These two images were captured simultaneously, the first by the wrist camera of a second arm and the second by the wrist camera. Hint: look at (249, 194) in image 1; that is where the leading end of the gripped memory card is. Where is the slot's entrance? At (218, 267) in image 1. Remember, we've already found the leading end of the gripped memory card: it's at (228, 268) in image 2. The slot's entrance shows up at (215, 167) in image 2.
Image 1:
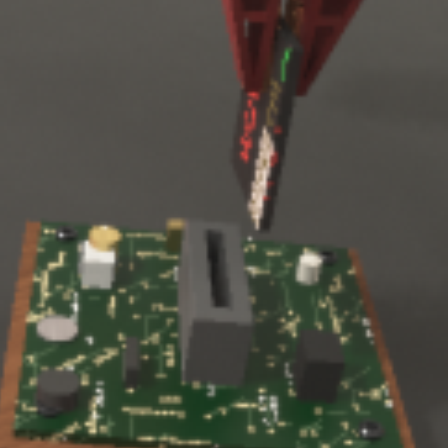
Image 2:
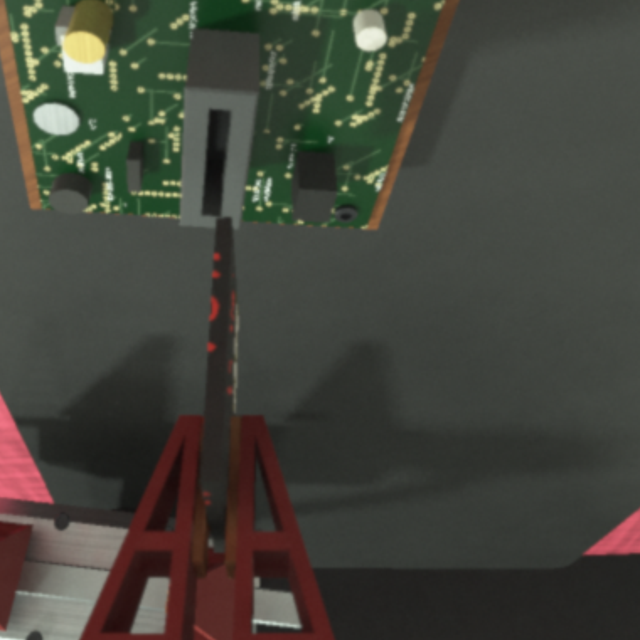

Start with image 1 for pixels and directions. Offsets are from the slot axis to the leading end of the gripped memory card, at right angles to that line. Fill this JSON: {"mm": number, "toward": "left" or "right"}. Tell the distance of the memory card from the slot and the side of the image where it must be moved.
{"mm": 3.1, "toward": "left"}
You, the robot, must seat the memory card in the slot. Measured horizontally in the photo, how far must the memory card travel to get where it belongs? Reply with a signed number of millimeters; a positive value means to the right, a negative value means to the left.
-3.1 mm
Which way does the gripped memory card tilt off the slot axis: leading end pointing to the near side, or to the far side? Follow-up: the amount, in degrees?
0.0 degrees
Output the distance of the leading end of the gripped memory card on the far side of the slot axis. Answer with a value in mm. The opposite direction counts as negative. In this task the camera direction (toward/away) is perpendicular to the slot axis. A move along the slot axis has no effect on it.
-2.0
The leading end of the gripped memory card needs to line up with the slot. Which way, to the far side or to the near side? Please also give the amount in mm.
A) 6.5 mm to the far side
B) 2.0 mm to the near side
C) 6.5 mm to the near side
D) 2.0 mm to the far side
D
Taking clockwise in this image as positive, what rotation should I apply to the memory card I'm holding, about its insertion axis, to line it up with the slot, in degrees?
+6.4°
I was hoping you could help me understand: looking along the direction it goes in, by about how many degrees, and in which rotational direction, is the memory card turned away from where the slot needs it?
6.4° counterclockwise
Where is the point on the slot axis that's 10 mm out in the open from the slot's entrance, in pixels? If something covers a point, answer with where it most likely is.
(226, 219)
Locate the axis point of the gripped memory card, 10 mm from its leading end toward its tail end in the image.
(258, 142)
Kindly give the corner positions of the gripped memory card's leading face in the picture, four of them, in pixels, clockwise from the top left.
(230, 161), (241, 161), (269, 232), (257, 231)
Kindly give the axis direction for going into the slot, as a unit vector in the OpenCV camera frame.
[-0.09, 0.85, 0.52]
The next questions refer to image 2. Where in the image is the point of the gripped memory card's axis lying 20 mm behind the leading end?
(222, 410)
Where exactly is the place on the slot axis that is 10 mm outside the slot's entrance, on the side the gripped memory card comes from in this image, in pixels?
(212, 218)
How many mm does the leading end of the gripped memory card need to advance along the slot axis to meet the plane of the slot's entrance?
16.6 mm
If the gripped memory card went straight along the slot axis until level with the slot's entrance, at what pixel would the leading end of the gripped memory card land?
(232, 178)
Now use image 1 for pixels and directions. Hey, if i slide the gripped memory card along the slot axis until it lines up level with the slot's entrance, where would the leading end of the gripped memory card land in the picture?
(234, 276)
